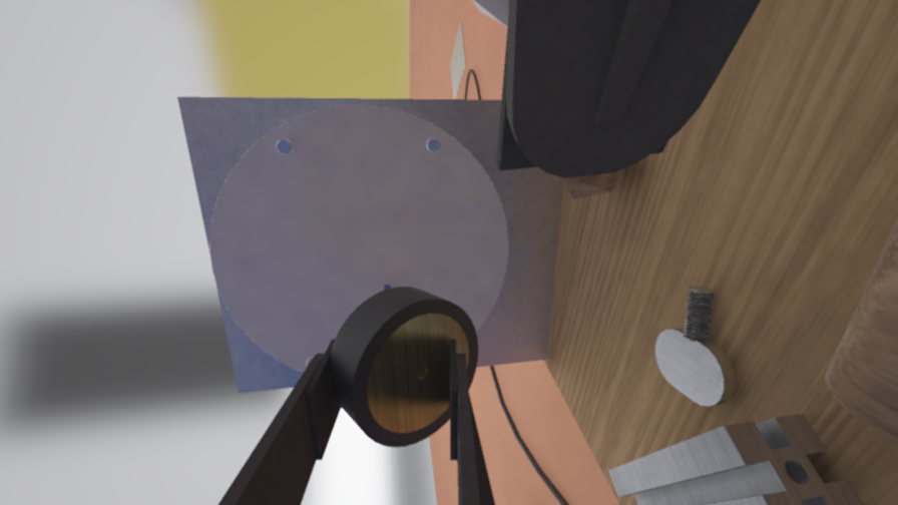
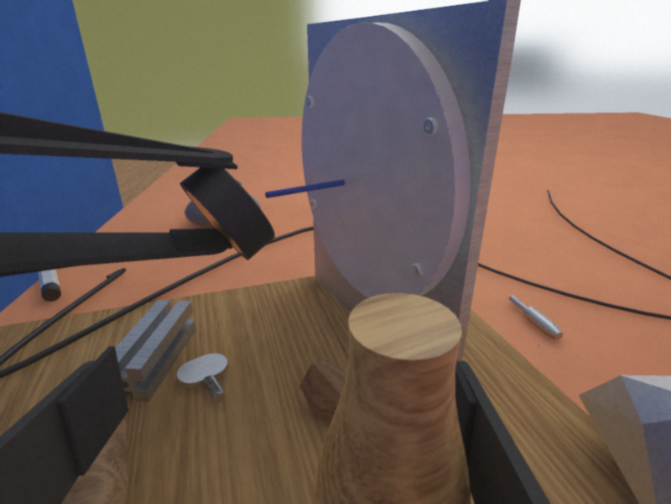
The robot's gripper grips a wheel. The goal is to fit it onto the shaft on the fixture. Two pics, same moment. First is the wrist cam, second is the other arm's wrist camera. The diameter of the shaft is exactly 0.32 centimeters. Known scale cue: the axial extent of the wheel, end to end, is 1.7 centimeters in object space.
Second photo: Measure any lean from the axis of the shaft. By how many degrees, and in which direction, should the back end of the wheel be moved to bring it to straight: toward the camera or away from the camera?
5.0°, toward the camera
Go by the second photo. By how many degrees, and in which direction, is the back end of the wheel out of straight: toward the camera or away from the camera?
5.0°, away from the camera
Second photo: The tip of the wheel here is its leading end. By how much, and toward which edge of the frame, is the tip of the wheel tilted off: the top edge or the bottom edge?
28.9° toward the top edge
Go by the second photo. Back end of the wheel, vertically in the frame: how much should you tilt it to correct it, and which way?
28.9°, up
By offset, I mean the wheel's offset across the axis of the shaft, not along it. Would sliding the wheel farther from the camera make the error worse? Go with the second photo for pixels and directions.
Yes
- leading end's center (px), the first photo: x=393, y=352
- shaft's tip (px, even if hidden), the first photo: x=390, y=334
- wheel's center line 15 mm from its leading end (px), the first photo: x=418, y=370
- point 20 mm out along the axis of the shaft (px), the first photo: x=392, y=366
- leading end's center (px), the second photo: x=243, y=199
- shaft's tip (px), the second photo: x=265, y=195
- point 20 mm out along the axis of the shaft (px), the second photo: x=224, y=202
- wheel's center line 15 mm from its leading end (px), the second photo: x=218, y=220
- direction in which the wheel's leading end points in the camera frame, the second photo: [0.71, -0.66, 0.24]
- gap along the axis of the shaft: 11 mm
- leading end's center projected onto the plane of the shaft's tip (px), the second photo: x=265, y=196
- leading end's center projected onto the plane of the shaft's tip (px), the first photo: x=392, y=336
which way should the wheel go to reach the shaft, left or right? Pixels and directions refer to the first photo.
left
